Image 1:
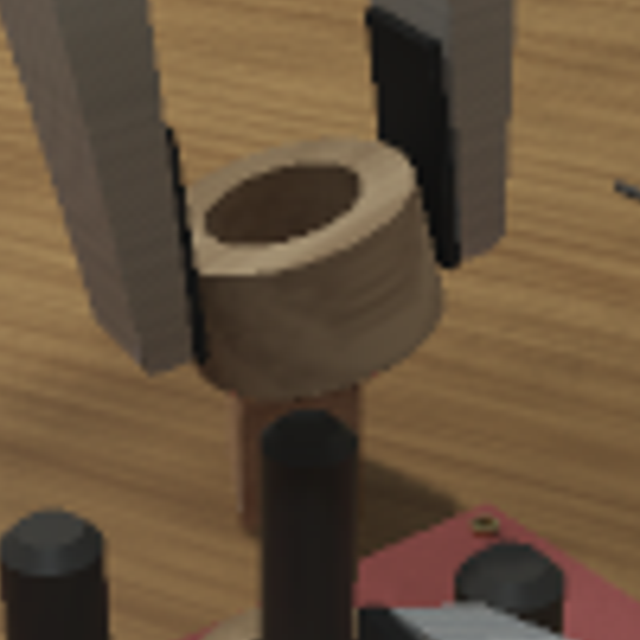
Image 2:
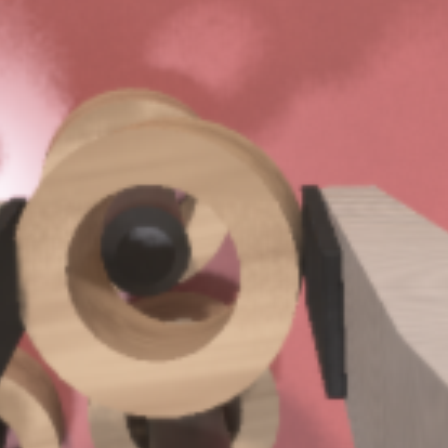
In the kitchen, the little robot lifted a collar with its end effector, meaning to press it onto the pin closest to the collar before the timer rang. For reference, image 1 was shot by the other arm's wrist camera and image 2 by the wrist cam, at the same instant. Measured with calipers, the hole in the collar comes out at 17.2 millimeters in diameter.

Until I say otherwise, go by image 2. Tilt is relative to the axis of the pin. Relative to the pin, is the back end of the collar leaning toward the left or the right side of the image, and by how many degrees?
Toward the left side, 13 degrees

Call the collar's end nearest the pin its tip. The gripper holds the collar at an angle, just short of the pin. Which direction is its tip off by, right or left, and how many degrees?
Right, 13 degrees

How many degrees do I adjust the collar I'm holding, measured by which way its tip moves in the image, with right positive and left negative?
-13°

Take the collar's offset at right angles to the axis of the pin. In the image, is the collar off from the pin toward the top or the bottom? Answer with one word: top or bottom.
top

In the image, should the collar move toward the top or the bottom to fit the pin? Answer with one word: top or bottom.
bottom

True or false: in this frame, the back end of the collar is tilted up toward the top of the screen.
True

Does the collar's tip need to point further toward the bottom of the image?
No

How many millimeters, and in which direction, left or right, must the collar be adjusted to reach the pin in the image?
3 mm, left

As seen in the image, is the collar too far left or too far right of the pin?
Too far right
